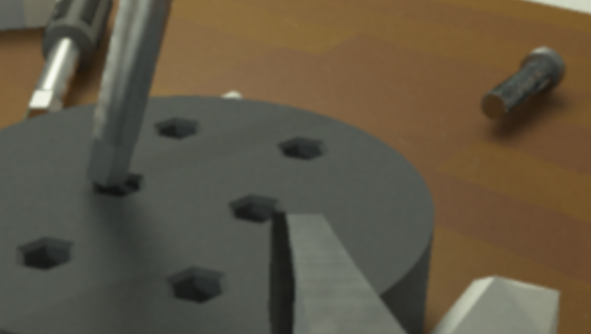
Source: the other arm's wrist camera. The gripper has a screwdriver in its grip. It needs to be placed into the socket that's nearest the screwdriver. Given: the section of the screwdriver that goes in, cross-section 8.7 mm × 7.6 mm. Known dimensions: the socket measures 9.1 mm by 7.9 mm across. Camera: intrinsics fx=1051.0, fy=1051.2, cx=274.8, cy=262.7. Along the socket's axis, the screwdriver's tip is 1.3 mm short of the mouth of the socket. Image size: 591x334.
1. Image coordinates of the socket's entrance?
[118, 183]
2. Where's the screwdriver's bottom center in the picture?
[104, 175]
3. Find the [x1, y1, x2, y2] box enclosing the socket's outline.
[97, 173, 140, 194]
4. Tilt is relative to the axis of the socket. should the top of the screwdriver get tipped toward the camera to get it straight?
no
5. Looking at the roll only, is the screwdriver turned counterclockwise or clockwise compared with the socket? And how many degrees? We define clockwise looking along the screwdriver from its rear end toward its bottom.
1 degree clockwise
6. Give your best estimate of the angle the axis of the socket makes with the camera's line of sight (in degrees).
63
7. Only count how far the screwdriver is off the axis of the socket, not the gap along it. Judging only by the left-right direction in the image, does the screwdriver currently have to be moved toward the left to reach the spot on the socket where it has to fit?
No
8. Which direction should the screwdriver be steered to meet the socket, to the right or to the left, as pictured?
It should be steered to the right.
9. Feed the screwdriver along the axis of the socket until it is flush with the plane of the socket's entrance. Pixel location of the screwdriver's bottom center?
[105, 181]
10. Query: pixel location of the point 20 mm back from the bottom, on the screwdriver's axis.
[125, 87]
